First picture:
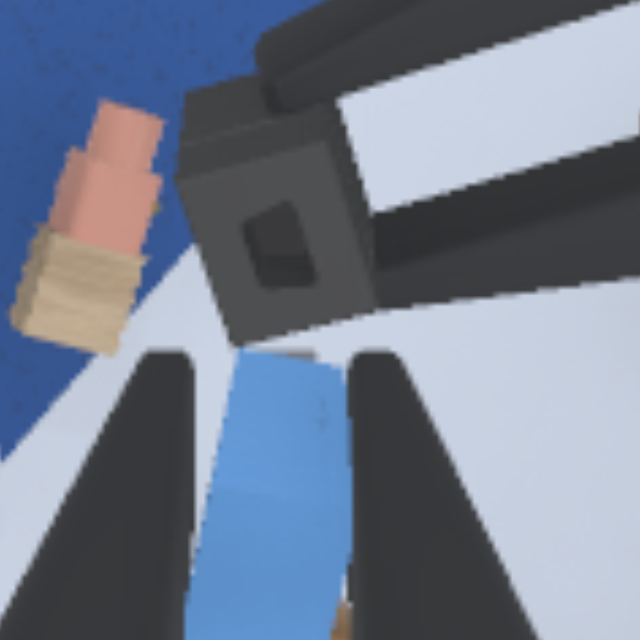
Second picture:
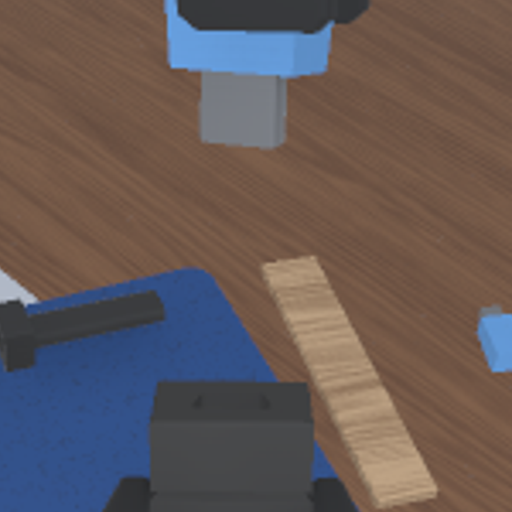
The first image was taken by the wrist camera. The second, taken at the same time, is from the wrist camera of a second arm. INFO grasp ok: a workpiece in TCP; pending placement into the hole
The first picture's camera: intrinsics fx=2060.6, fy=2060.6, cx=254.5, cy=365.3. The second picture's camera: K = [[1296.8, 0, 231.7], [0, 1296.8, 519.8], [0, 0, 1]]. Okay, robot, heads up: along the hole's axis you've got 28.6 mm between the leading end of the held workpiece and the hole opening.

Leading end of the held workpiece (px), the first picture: (277, 389)
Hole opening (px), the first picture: (278, 249)
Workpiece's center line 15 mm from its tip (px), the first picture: (270, 487)
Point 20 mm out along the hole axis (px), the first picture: (276, 353)
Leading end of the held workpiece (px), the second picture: (245, 142)
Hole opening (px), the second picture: (232, 400)
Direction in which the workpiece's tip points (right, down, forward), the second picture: [-0.03, 0.92, 0.40]
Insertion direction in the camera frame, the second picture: [-0.01, 0.91, 0.42]
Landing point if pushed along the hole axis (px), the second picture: (243, 402)
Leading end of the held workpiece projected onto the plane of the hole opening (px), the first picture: (279, 236)
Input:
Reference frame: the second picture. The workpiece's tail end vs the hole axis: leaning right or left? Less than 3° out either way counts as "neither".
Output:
neither
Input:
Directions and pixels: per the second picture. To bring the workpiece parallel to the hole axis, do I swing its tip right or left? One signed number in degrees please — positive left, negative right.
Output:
-1
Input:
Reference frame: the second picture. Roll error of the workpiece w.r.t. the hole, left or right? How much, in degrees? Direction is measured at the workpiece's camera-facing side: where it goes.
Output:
27° left
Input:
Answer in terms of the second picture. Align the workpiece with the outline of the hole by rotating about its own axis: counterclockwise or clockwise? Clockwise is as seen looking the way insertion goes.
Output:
Counterclockwise
